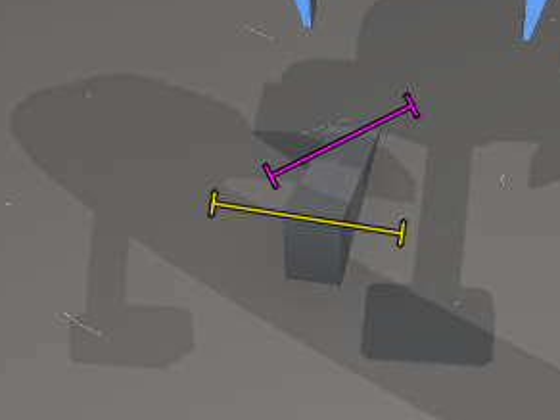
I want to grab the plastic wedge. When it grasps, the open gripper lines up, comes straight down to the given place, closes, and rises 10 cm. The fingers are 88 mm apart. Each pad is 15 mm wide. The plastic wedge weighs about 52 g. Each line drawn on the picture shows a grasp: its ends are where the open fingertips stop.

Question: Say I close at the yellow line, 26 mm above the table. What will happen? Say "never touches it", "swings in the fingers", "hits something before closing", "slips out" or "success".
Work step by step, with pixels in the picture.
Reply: Open fingertips: [213, 203] and [401, 233]
Way in: clear.
The fingers overlap it by 11 mm from their tips.
Width at the pads: 25 mm
Once gripped, the pads press on it head-on.
Weight: about 52 g
Center of mass: [329, 203], 24 mm horizontally from the middle of where it's gripped
The pads can hold that.
Answer: success
